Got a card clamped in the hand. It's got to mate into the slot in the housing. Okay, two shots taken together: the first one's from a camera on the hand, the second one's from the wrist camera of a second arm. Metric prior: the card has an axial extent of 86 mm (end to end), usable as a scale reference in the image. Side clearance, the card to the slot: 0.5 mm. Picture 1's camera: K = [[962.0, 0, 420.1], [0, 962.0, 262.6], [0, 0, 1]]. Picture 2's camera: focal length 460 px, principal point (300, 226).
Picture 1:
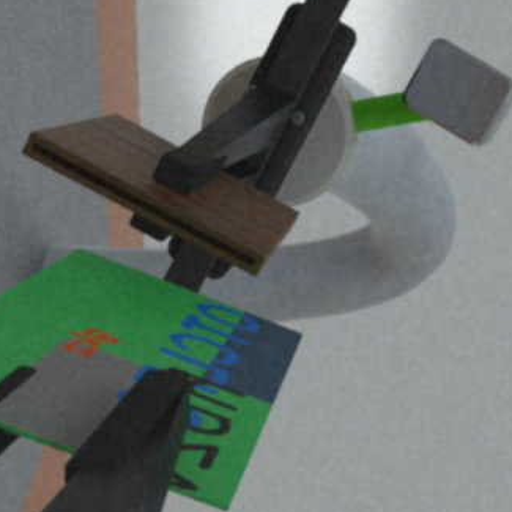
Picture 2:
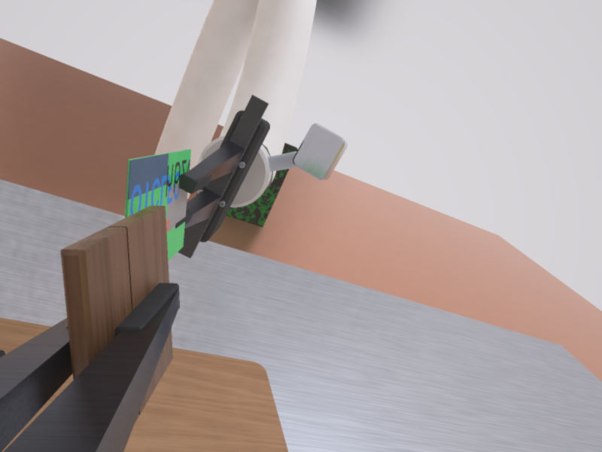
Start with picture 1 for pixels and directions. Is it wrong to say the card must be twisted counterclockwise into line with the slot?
Yes
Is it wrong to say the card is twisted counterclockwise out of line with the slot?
No
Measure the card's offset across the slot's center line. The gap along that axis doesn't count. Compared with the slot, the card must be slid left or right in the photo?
Left
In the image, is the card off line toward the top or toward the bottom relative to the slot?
Toward the bottom
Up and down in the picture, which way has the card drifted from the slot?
Down
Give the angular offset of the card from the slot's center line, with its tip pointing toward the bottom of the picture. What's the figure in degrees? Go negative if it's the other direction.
0
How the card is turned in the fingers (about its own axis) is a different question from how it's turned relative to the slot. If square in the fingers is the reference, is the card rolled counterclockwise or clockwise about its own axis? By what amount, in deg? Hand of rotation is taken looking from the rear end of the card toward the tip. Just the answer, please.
20° clockwise
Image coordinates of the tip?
(192, 292)
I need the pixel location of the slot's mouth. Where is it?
(144, 205)
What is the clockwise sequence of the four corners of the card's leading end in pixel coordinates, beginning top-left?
(86, 250), (297, 331), (296, 335), (84, 253)
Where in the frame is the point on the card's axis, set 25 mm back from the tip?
(163, 323)
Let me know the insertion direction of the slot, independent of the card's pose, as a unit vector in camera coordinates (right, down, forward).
[0.01, -0.22, 0.98]
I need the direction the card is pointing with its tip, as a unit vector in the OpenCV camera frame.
[0.01, -0.22, 0.98]
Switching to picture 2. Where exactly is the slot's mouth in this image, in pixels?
(162, 284)
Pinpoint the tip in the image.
(124, 234)
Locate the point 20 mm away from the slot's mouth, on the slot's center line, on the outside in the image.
(177, 268)
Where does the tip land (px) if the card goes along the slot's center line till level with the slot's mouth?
(123, 235)
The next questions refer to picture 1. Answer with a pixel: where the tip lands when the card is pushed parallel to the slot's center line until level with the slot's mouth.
(193, 291)
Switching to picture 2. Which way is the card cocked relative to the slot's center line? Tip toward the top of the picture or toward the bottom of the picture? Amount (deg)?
0°
